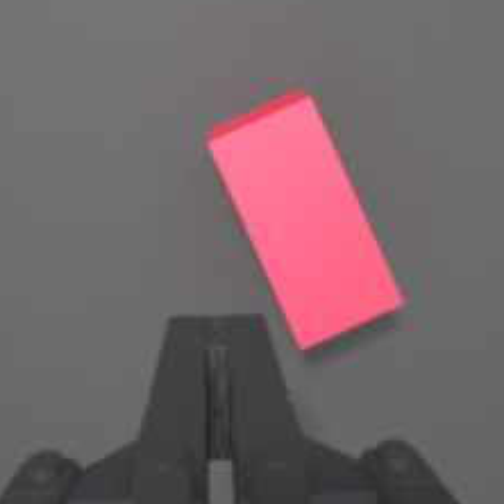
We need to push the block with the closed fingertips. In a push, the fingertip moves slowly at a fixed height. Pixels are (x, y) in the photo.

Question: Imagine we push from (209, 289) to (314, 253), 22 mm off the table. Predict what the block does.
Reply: It slides, and turns counterclockwise by about 30° (seen from above).
